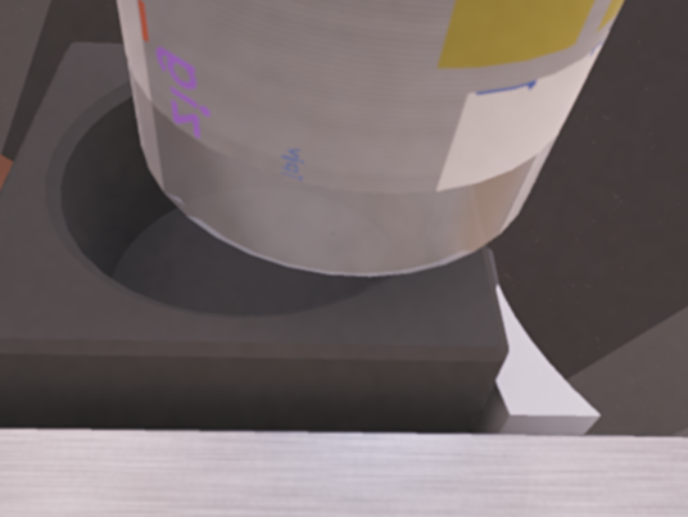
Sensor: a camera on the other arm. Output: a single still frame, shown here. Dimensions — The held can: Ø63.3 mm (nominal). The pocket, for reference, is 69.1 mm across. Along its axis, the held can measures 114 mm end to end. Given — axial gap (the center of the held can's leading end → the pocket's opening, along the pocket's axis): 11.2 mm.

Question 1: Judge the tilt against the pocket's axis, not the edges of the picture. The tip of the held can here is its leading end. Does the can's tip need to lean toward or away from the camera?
It needs to lean toward the camera.
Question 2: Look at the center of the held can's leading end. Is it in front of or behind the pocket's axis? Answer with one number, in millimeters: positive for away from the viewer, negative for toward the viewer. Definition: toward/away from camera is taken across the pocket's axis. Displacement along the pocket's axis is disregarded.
-7.0
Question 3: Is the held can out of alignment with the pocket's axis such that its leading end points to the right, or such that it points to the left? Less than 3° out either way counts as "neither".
left
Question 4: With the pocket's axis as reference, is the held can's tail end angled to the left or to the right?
right
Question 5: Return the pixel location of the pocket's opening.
(252, 160)
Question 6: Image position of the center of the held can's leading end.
(340, 134)
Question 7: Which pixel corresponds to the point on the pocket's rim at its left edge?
(62, 158)
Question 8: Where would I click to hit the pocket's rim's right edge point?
(437, 162)
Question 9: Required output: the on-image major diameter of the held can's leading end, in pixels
363
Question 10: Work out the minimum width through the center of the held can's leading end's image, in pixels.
233
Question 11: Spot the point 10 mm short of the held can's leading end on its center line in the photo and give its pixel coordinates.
(347, 81)
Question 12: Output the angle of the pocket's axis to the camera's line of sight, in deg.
51
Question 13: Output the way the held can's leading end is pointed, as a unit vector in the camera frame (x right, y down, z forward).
[-0.11, 0.59, 0.80]
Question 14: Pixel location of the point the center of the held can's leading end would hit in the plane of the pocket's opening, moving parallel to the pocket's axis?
(336, 186)
